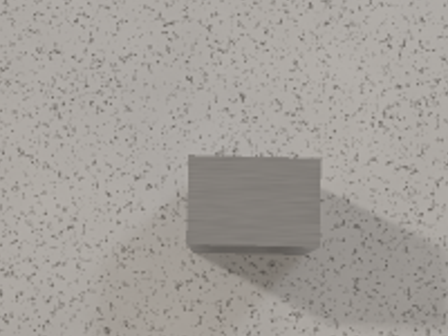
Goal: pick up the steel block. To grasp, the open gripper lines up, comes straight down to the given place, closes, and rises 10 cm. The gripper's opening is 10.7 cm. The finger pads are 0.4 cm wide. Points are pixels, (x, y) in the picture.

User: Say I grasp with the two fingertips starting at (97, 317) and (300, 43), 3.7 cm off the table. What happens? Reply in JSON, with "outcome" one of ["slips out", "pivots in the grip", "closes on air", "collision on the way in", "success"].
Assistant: {"outcome": "slips out"}
